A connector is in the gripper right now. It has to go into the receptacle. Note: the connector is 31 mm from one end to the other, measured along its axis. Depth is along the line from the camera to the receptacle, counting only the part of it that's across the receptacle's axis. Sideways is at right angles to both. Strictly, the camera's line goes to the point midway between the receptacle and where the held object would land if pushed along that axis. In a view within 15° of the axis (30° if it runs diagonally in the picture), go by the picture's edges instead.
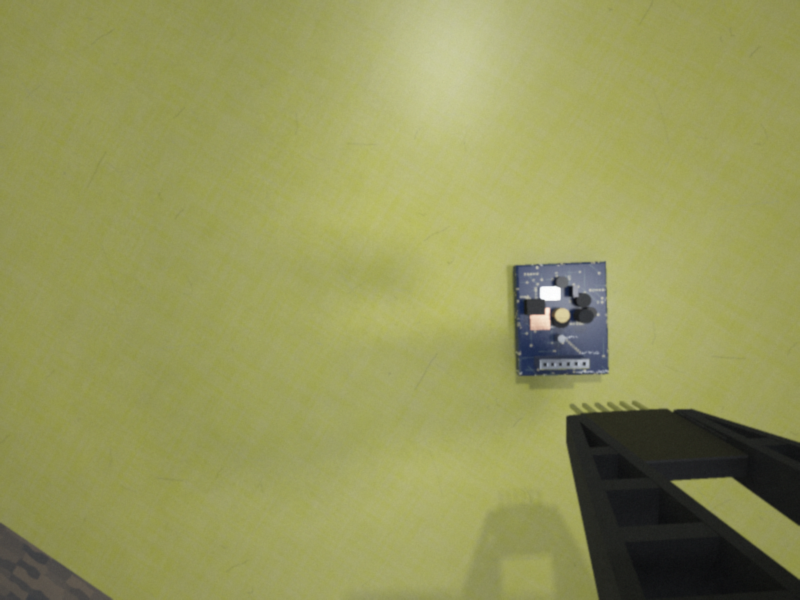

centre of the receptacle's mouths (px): [564, 364]
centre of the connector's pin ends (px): [602, 403]
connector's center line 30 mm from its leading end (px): [687, 465]
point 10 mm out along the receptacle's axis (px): [573, 369]
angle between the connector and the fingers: 0.0°
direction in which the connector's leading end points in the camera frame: [-0.03, -0.13, 0.99]
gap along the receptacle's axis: 69.6 mm
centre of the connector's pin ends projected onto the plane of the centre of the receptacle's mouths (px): [533, 357]
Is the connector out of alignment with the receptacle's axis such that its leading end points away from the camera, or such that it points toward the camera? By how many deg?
toward, 8.3°
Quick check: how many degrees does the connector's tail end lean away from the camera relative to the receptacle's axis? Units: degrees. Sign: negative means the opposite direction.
8.3
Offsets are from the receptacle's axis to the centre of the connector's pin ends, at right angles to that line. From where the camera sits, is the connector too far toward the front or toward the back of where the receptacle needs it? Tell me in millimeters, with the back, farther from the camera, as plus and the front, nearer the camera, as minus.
-13.6 mm
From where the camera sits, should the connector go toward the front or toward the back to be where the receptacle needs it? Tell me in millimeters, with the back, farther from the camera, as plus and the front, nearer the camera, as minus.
+13.6 mm
